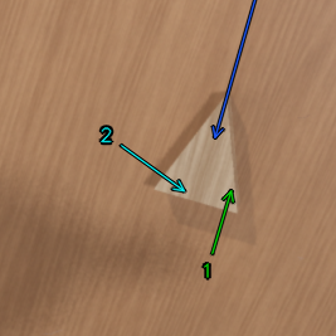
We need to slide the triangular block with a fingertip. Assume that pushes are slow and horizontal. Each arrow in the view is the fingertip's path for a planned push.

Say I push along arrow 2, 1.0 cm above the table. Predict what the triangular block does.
It slides, and turns counterclockwise by about 40° (seen from above).
